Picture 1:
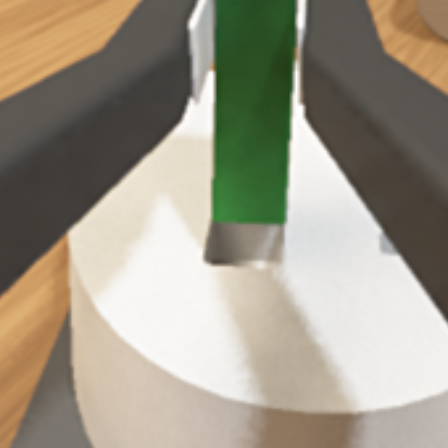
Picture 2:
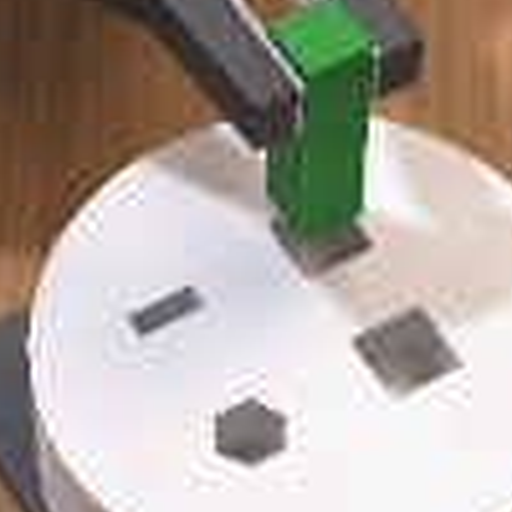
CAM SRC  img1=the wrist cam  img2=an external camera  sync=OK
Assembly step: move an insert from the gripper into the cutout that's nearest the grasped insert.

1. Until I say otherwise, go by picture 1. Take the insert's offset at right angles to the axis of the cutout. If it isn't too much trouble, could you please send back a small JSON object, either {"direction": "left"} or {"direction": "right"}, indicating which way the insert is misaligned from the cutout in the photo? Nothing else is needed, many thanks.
{"direction": "right"}
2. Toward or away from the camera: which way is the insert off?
Toward the camera
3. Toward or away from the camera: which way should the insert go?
Away from the camera
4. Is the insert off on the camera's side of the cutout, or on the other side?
the camera's side
